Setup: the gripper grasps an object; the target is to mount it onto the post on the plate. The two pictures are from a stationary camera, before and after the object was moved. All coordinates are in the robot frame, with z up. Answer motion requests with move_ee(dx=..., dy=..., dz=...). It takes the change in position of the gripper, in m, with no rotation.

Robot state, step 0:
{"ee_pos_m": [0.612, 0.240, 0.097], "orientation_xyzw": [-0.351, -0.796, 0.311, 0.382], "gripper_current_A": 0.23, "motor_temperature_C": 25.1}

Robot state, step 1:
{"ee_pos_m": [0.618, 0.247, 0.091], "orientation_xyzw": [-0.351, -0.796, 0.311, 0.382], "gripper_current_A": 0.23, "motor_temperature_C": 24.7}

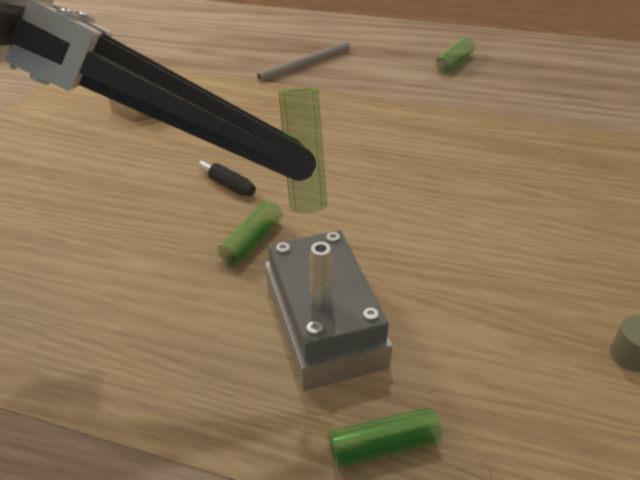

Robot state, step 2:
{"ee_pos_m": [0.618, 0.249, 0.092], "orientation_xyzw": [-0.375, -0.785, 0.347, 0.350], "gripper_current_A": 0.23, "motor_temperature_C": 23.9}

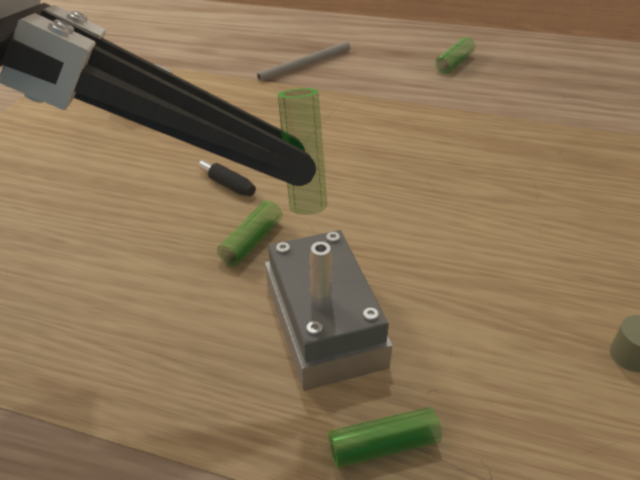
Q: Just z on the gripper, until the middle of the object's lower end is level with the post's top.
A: move_ee(dx=0.000, dy=0.000, dz=-0.020)

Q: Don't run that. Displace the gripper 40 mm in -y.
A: move_ee(dx=0.000, dy=-0.040, dz=0.000)

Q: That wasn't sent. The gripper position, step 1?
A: [0.618, 0.247, 0.091]
